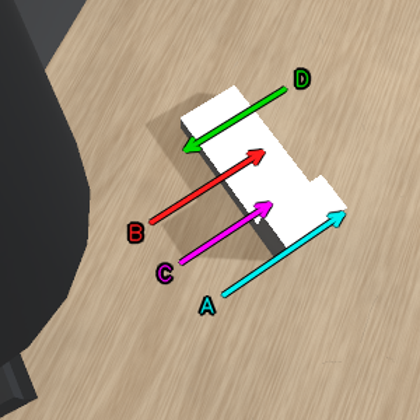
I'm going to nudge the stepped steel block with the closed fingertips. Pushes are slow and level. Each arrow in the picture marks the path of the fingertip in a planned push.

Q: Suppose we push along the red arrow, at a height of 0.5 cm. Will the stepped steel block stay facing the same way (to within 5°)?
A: No.
